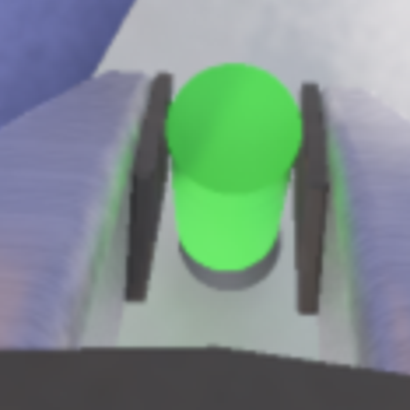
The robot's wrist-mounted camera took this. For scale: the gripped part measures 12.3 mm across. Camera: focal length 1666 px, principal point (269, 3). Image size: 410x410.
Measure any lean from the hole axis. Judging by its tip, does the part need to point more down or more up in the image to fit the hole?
down
